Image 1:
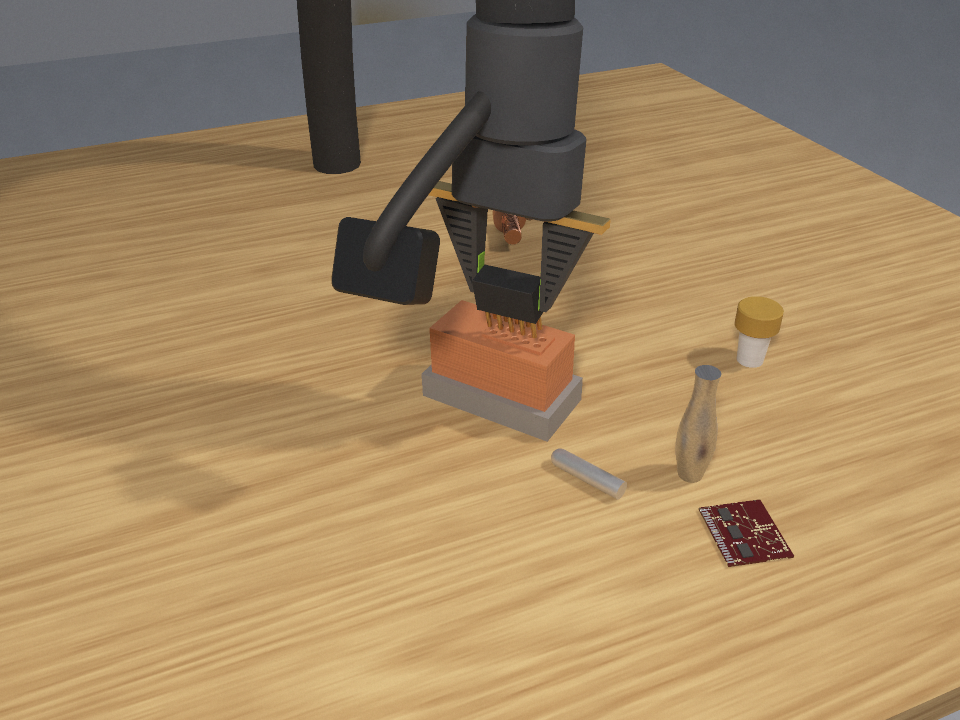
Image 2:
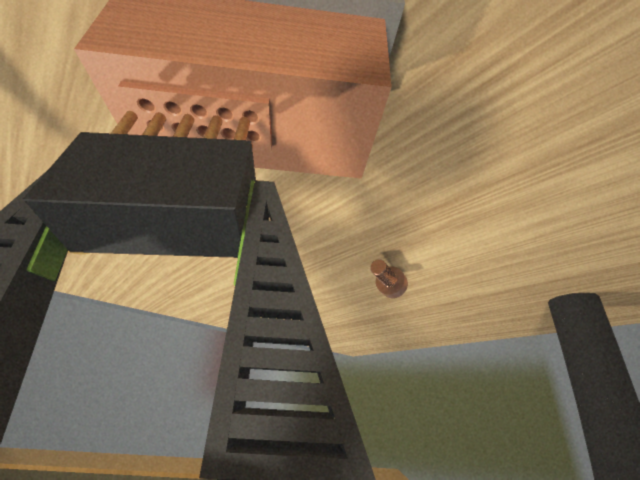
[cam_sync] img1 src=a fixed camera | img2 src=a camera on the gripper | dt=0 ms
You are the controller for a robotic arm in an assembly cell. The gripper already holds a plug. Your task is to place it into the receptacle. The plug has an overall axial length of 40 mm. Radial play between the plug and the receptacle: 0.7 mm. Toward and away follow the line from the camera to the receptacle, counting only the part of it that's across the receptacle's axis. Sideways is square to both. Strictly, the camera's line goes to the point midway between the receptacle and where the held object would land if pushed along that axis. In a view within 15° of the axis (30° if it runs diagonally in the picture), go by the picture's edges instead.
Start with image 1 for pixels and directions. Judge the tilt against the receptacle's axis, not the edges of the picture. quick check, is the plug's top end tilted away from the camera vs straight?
no
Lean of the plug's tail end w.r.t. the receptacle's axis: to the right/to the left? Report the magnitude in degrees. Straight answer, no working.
7° left
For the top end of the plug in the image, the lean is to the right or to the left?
left
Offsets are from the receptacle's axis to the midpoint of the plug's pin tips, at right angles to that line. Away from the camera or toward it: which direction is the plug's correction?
Away from the camera.
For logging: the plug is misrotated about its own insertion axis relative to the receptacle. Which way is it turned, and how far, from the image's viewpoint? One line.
counterclockwise 2 degrees
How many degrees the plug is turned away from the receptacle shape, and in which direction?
2° counterclockwise
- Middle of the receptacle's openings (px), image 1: (517, 335)
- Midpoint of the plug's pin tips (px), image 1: (514, 327)
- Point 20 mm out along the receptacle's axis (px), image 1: (518, 309)
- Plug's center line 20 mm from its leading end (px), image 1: (511, 303)
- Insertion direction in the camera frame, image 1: [0.01, 0.81, 0.58]
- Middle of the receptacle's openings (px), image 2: (201, 122)
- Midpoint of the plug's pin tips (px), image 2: (192, 131)
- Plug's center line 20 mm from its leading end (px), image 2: (172, 174)
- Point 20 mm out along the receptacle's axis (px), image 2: (186, 169)
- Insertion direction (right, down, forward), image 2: [0.05, -0.87, 0.48]
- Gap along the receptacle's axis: 8.9 mm
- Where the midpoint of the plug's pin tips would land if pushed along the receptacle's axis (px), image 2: (199, 111)
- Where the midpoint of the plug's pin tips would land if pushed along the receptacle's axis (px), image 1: (514, 338)
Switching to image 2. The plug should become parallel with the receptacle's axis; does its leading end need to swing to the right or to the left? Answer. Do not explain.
Left
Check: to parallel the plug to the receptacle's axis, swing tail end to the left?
No
